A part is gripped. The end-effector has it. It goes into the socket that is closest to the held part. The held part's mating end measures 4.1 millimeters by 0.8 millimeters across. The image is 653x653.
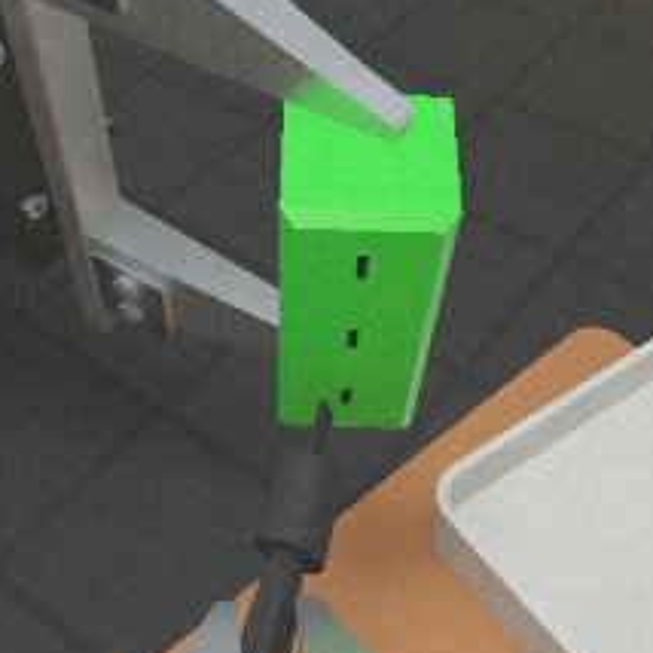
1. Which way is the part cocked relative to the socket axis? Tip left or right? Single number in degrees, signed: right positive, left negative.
12
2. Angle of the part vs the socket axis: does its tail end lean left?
Yes
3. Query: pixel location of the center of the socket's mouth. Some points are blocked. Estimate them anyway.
[345, 397]
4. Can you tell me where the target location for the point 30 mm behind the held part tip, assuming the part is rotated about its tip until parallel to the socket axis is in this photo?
[325, 612]
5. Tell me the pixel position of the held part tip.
[327, 406]
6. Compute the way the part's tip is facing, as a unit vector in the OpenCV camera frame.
[0.25, -0.78, 0.57]
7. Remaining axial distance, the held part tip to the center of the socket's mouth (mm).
1 mm
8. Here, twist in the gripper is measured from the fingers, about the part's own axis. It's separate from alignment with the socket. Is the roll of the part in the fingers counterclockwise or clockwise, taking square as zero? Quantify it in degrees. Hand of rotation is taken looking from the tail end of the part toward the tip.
Hard to tell from this view: probably between 4 degrees counterclockwise and 55 degrees counterclockwise. I'd look again from closer, or from another side.
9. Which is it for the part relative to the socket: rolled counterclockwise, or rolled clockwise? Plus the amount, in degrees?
Can't tell exactly from this view: probably between 4 degrees counterclockwise and 54 degrees counterclockwise. I'd look again from closer, or from another side.
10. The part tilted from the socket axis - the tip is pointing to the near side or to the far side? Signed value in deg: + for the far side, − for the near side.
1
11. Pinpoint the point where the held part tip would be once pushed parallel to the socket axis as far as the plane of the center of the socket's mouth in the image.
[327, 402]
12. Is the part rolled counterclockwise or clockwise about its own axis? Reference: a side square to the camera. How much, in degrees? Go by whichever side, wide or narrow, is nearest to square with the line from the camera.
Can't tell exactly from this view: probably between 11 degrees clockwise and 40 degrees counterclockwise. A closer look or another angle would help.
